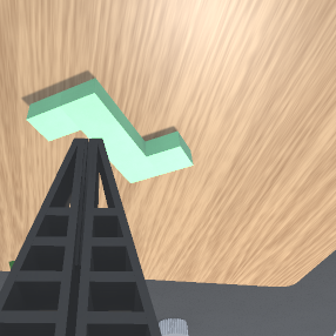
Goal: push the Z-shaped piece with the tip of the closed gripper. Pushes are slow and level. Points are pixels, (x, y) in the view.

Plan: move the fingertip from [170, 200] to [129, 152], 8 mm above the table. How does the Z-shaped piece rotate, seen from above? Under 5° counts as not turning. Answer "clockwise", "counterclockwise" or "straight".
straight
